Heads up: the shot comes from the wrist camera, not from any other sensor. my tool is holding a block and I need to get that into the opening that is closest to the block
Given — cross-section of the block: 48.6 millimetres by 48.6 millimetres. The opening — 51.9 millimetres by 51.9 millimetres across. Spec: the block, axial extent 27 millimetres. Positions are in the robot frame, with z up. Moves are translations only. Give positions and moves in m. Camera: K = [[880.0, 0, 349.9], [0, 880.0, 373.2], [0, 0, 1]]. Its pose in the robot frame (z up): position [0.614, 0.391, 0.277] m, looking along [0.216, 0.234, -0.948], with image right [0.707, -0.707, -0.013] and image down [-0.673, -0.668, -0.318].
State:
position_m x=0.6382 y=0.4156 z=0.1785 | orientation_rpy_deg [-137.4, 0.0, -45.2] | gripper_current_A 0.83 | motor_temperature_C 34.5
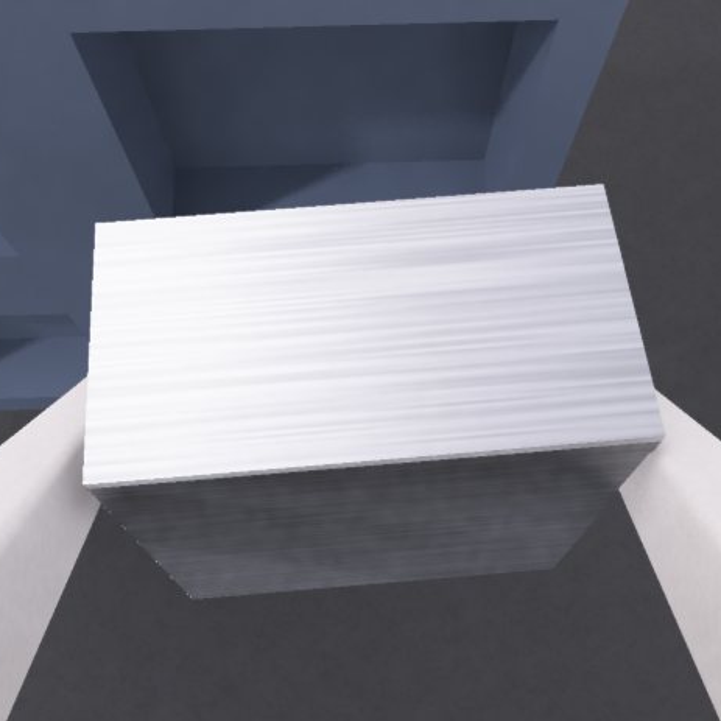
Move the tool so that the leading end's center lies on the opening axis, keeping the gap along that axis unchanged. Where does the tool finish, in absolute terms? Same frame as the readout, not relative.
x=0.6357 y=0.4180 z=0.1746
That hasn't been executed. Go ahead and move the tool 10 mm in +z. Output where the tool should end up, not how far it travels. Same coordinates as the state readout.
x=0.6382 y=0.4156 z=0.1885
